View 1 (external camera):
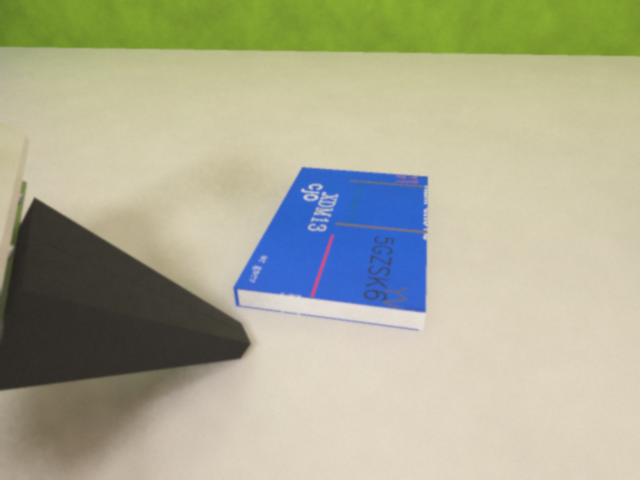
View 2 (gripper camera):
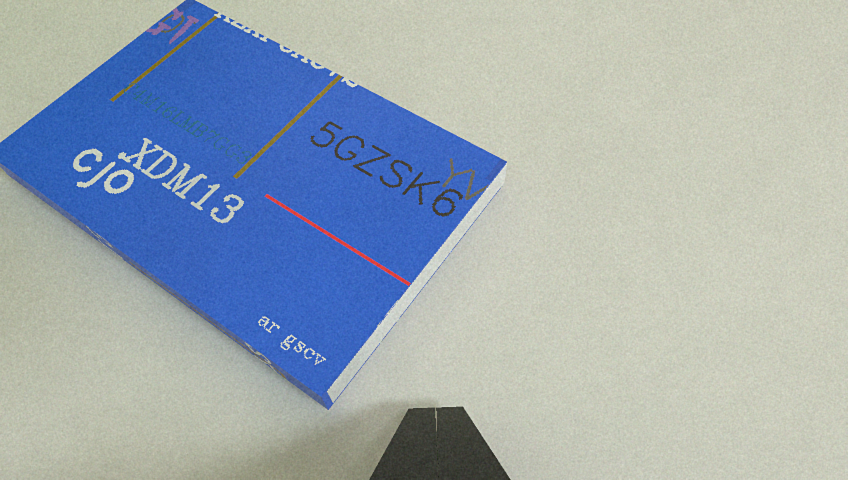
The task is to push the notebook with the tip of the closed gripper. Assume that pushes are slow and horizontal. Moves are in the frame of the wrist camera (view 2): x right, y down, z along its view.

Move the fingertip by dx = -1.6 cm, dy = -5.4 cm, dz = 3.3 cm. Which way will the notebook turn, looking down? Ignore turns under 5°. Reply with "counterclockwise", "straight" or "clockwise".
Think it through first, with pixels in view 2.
The push goes from (436, 418) to (382, 217).
In view 2, it goes mostly up.
The center of mass is at (247, 168).
The push's line passes right of the center of mass.
Pushing up, right of the center of mass, turns it counterclockwise.
Answer: counterclockwise

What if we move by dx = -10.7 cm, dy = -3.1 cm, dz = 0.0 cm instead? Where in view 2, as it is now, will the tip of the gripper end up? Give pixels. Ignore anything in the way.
(28, 301)
